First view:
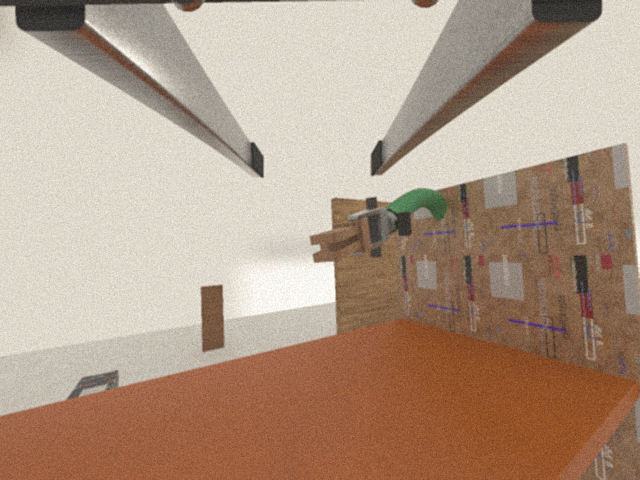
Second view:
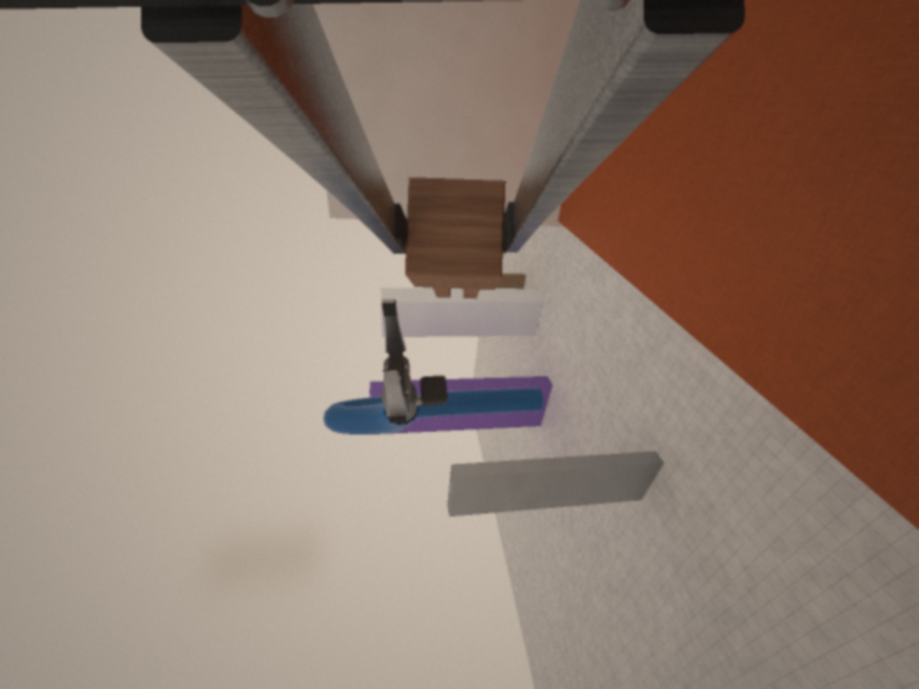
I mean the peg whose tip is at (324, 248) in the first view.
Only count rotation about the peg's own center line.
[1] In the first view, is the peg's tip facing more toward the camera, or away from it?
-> Toward
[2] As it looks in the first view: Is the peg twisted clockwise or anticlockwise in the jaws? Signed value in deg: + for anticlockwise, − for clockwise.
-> 3
